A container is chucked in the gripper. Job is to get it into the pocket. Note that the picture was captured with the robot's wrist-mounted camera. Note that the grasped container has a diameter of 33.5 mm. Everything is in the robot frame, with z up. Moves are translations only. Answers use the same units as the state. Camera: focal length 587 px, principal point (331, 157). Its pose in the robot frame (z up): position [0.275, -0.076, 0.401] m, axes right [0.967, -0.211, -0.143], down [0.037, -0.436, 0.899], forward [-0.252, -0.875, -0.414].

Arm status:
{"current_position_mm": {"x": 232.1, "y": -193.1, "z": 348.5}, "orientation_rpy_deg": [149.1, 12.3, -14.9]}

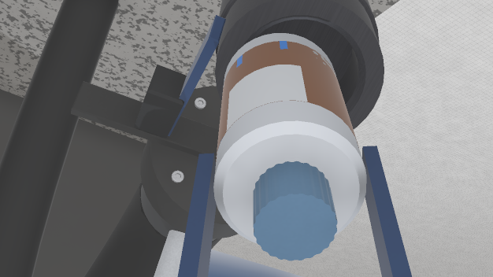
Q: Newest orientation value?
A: [149.1, 12.3, -14.9]
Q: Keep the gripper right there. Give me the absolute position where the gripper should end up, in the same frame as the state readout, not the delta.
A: {"x": 232.1, "y": -193.1, "z": 348.5}
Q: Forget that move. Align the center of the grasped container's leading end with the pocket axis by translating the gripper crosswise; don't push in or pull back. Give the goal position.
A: {"x": 238.1, "y": -193.6, "z": 346.5}
